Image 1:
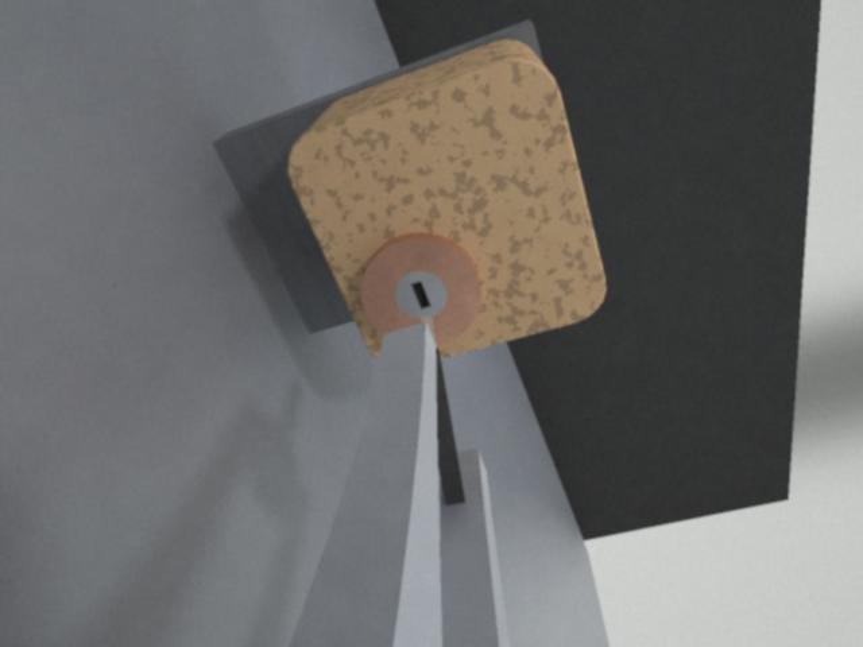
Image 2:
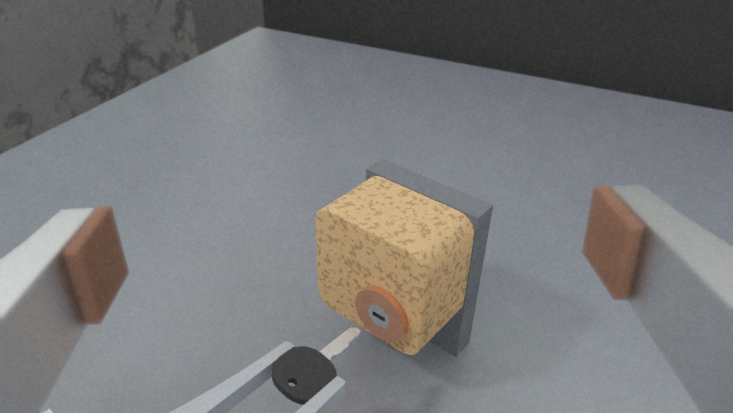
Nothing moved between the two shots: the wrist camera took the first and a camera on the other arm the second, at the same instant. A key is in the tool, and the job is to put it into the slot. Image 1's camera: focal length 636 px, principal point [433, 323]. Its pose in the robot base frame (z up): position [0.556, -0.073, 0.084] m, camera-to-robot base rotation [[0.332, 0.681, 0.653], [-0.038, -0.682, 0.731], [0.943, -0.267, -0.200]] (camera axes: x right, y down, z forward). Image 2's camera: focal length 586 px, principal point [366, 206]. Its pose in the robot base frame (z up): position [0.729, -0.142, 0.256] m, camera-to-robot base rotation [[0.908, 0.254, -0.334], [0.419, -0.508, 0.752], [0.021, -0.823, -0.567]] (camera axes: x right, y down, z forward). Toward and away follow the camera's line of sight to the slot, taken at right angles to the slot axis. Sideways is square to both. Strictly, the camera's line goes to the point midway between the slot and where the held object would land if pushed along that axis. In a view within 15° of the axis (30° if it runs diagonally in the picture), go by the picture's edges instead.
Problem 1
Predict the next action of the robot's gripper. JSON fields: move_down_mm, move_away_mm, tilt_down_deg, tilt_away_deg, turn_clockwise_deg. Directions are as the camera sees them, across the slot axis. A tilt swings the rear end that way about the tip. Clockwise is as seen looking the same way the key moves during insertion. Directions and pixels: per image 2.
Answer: {"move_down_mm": 1.2, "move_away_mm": 2.2, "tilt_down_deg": 2, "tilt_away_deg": 7, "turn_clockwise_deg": -11}
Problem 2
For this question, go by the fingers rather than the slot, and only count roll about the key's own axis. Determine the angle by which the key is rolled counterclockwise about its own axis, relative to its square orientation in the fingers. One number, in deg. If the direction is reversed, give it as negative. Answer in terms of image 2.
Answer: -10.5
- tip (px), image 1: [427, 323]
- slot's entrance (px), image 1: [421, 295]
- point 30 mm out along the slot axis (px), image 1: [412, 360]
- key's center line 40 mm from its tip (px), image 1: [444, 435]
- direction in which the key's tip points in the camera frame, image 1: [-0.08, -0.48, 0.87]
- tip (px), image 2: [358, 330]
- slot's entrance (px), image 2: [378, 316]
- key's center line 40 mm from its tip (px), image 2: [299, 378]
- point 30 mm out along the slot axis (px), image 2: [337, 353]
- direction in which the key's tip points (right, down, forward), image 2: [0.60, -0.34, 0.73]
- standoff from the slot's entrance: 15 mm
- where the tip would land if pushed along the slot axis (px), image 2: [379, 312]
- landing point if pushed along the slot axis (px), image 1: [430, 292]
